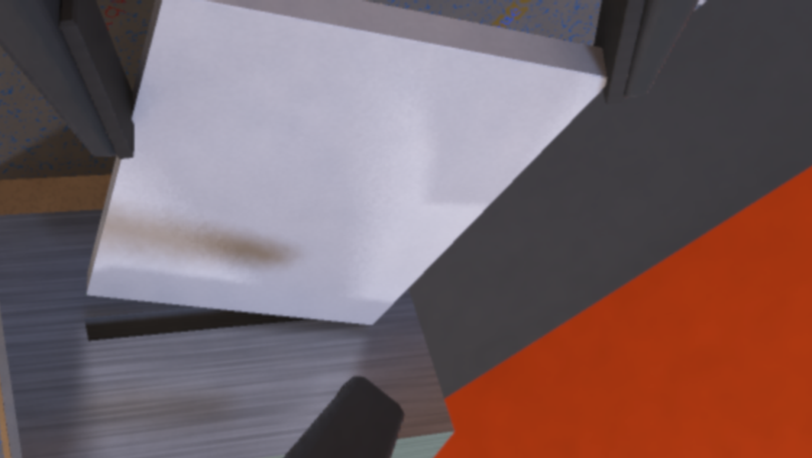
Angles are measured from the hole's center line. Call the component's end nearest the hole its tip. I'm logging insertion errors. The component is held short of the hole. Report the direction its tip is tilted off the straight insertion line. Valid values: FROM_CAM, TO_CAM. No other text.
FROM_CAM
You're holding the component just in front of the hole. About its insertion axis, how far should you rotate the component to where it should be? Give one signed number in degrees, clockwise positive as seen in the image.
-11°
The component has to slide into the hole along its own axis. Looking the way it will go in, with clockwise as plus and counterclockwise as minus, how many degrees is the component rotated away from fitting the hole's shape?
+11°
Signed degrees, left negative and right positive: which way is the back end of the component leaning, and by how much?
+6°
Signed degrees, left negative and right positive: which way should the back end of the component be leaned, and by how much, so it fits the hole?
-6°
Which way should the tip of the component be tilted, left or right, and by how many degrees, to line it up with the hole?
Right, 6 degrees
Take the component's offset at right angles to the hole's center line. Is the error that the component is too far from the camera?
Yes
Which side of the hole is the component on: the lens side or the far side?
the far side
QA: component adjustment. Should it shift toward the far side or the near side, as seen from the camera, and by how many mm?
Near side, 1 mm
